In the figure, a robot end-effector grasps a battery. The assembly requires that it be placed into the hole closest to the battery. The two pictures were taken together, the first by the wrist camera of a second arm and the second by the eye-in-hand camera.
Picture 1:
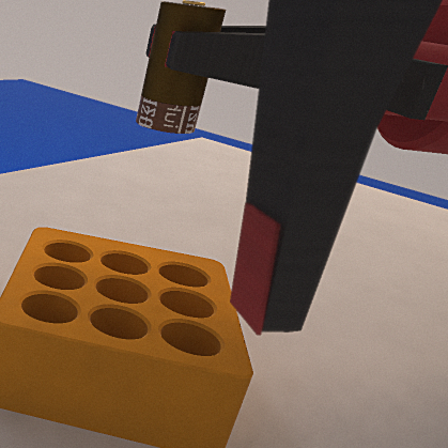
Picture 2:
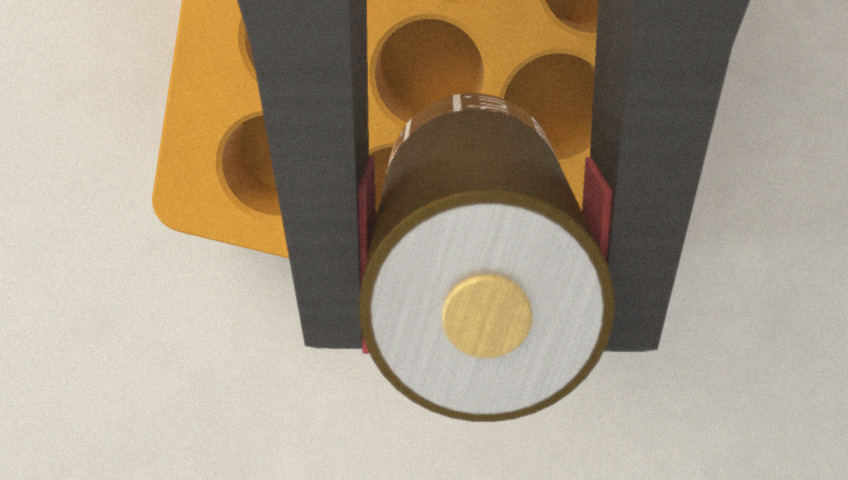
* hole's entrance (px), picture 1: (122, 288)
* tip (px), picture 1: (164, 126)
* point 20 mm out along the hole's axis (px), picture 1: (130, 254)
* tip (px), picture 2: (471, 175)
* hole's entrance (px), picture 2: (429, 75)
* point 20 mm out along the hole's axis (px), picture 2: (428, 90)
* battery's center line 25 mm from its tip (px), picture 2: (477, 230)
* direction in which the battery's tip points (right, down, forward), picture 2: [0.02, -0.35, 0.94]
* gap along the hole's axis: 87.8 mm
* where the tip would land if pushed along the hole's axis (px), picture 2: (460, 77)
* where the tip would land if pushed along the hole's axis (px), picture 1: (124, 296)
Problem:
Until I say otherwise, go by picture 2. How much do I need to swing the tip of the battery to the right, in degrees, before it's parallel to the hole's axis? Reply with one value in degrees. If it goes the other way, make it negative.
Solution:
0
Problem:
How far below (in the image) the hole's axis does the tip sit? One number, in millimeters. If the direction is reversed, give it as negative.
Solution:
0.5
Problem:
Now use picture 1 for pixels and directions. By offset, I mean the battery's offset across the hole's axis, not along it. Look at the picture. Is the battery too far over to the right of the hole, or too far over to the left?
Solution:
right
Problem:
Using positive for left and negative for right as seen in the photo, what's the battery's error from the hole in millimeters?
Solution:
-2.0 mm
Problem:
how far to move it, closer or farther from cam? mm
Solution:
farther, 7.6 mm
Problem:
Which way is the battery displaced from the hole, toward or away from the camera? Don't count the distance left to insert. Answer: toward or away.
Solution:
toward
